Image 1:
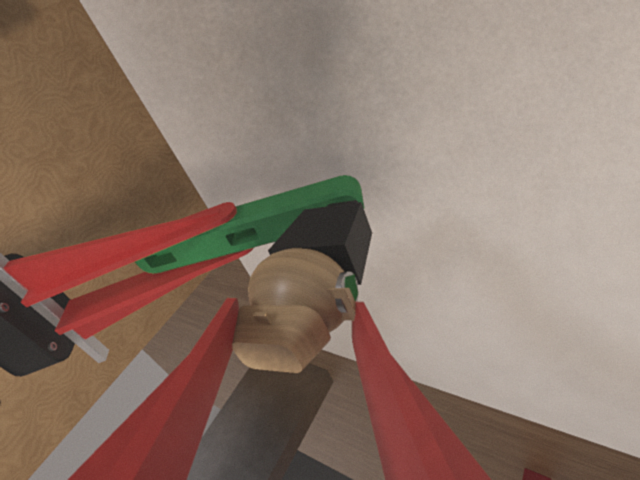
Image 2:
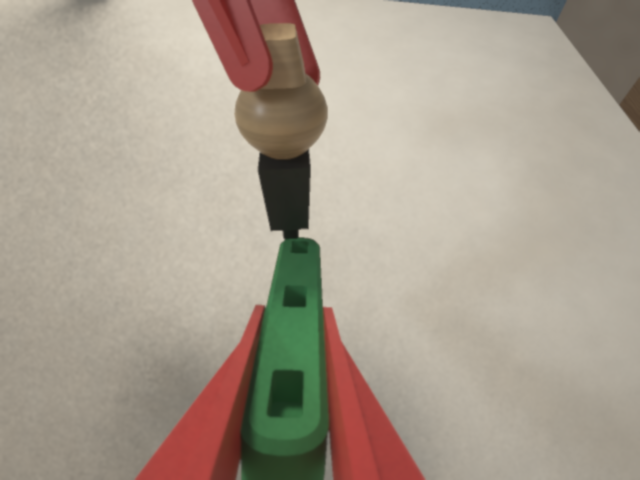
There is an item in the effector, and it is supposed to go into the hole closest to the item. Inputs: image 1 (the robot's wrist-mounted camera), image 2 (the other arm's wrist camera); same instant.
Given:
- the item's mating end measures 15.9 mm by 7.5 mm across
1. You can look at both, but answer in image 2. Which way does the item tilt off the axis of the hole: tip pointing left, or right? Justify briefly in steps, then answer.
Tip at x=290, y=229
50 mm back along its center line: x=283, y=130
If it were straight, that would be at x=293, y=120
The difference has a component of 9.7 px left
At about 2.4 px/mm, that's 9.7 / 2.4 = 4.0 mm
Its rear end leans asin(4.0 / 50) = 5° that way, so its tip points right
So: Right

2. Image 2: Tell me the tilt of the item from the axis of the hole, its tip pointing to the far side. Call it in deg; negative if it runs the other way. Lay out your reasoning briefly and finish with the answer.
If it were straight, the item would be seen about 72° from end-on
It's seen about 52° from end-on
Its rear end leans 72 - 52 = 20° to the near side, so its tip points to the far side
So: 20

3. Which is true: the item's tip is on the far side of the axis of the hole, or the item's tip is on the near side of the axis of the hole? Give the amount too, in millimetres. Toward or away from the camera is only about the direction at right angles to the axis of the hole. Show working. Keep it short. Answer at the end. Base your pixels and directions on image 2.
Image 2: tip at x=290, y=229, hole at x=299, y=246
Image 1: tip at x=344, y=208, hole at x=332, y=212
Let g be the gap along the axis, d the offset away from image 2's camera, and s the offset to the right in image 2
s ≈ -4.3 mm
In image 2 it looks 8.3 mm out along the axis: 0.94 g + 0.35 d = 8.3
In image 1 it looks 6.0 mm across the axis (right is positive): 0.96 d + 0.29 s = 6.0
Solving: g = 6.0 mm, d = 7.5 mm
So: Far side, 7.5 mm

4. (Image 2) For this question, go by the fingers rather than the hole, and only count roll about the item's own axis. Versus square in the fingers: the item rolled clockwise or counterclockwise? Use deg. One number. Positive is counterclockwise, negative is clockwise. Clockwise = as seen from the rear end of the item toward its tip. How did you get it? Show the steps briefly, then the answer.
Across its tip, its midline runs from x=283, y=229 to x=298, y=228
Square in the fingers, that would run from x=284, y=227 to x=297, y=230
So it's rolled about 25° counterclockwise
So: 25

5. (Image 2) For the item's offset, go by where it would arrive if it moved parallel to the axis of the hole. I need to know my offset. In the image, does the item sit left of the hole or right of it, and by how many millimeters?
Left of it, 4.3 mm

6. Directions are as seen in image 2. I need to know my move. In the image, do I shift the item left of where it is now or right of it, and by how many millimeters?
Right of it, 4.3 mm
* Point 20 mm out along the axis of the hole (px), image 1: x=333, y=237
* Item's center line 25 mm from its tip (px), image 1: x=327, y=240
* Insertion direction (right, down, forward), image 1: [0.00, -0.62, 0.78]
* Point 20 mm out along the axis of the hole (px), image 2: x=301, y=205
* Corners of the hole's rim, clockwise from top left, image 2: x=291, y=240, x=308, y=241, x=308, y=253, x=289, y=253
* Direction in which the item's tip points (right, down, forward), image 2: [0.02, 0.77, 0.63]
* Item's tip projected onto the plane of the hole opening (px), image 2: x=290, y=241
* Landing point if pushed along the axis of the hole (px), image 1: x=344, y=201
